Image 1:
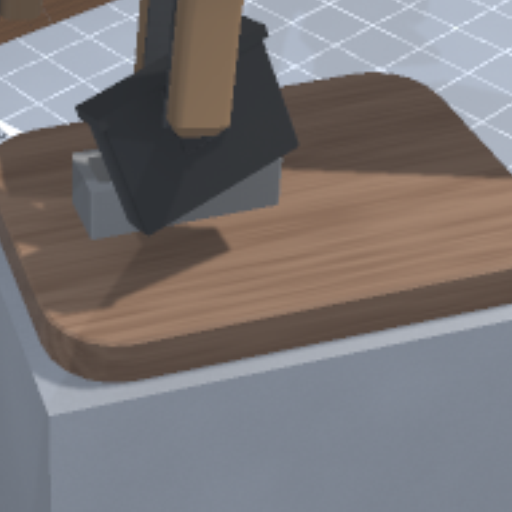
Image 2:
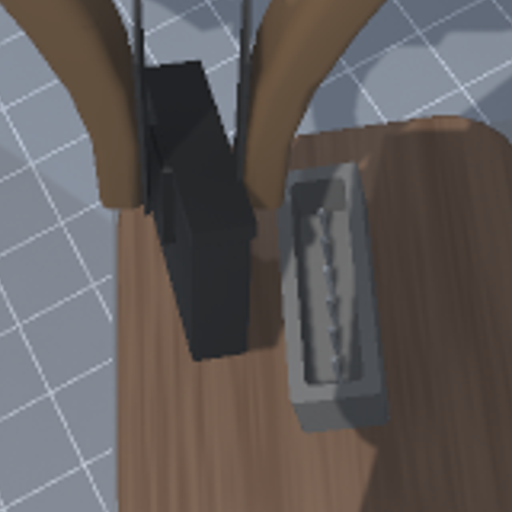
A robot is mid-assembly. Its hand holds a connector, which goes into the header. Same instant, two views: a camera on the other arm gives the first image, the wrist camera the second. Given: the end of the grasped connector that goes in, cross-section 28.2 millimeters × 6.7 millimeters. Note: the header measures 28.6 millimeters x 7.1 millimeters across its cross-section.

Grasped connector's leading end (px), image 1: (214, 184)
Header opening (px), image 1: (176, 155)
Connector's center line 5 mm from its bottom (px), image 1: (204, 157)
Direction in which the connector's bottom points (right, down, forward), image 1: [0.37, 0.86, 0.35]
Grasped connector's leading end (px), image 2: (196, 274)
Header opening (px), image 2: (325, 277)
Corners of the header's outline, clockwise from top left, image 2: (289, 183), (344, 176), (364, 380), (305, 387)
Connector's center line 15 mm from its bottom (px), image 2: (196, 183)
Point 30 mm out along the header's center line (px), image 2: (287, 149)
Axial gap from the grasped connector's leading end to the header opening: 5 mm
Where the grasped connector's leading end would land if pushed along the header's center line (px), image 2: (205, 294)
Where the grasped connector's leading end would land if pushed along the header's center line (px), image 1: (212, 212)
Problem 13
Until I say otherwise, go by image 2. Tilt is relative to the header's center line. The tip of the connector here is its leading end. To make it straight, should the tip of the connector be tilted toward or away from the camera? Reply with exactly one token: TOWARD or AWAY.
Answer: AWAY
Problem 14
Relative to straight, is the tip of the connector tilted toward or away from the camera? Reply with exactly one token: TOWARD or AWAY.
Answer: TOWARD
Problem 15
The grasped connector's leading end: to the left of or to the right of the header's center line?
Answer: Left
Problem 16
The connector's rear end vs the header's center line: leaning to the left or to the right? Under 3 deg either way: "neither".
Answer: Right
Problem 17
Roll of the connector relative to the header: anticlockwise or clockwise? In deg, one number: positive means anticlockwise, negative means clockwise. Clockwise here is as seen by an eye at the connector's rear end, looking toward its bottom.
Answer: +11.6
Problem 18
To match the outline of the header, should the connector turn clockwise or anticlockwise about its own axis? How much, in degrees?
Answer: Clockwise, 11.6 deg
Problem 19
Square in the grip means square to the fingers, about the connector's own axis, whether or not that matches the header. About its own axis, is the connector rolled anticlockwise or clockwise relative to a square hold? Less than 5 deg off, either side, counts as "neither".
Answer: Anticlockwise
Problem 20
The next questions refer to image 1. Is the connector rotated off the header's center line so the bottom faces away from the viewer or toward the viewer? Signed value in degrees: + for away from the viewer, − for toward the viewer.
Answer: -5.3
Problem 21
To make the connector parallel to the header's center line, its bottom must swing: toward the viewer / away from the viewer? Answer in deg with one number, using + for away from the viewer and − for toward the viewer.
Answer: +5.3
